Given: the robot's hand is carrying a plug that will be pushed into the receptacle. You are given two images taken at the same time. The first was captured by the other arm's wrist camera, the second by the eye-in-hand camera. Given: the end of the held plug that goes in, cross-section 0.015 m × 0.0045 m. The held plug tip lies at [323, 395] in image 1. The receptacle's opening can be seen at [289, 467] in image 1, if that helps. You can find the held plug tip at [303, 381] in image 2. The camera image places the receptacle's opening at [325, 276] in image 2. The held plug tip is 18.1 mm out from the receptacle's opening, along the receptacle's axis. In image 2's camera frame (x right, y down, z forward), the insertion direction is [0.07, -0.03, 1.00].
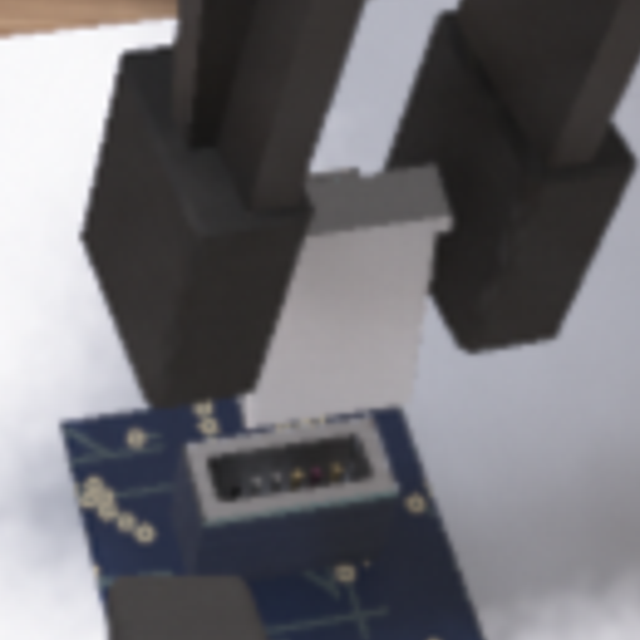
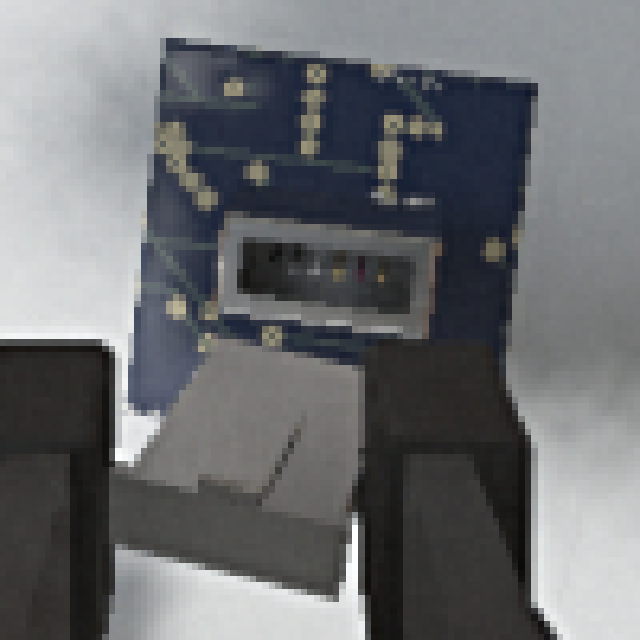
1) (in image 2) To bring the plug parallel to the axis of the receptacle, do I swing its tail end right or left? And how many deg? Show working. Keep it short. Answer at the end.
Tip at [303, 381]
20 mm back along its center line: [252, 479]
If it were straight, that would be at [283, 472]
The difference has a component of 28.2 px left
At about 14.13 px/mm, that's 28.2 / 14.13 = 2.0 mm
Its tail end leans asin(2.0 / 20) = 6° that way, so its tip points right
=> right, 6°
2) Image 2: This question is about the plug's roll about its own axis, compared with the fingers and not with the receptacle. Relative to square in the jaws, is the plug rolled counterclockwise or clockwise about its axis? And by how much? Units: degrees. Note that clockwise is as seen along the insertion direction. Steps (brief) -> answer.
Across its tip, its midline runs from [214, 361] to [394, 402]
Square in the fingers, that would run from [213, 374] to [395, 388]
So it's rolled about 9° clockwise
=> clockwise, 9°
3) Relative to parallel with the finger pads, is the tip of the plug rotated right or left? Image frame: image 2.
right
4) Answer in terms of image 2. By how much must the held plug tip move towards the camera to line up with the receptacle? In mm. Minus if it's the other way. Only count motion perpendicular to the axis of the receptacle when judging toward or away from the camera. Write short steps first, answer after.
Image 2: tip at [303, 381], receptacle at [325, 276]
Image 1: tip at [323, 395], receptacle at [289, 467]
Let g be the gap along the axis, d the offset away from image 2's camera, and s the offset to the right in image 2
s ≈ 0.2 mm
In image 2 it looks 8.5 mm out along the axis: 0.27 g + 0.96 d = 8.5
In image 1 it looks 6.9 mm out along the axis: 0.54 g - 0.79 d + 0.29 s = 6.9
Solving: g = 18.2 mm, d = 3.7 mm
=> +3.7
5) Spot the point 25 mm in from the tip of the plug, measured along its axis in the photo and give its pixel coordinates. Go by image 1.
[337, 237]
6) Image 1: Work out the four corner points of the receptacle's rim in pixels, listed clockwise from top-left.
[204, 456], [359, 432], [375, 478], [217, 504]
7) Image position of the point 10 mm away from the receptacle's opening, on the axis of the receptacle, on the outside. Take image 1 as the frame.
[302, 410]
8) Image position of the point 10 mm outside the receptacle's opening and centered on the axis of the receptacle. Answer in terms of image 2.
[318, 308]
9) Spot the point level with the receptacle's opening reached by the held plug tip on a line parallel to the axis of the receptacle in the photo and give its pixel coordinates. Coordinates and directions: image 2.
[318, 317]
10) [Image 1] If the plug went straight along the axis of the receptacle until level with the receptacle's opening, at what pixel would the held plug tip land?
[297, 501]
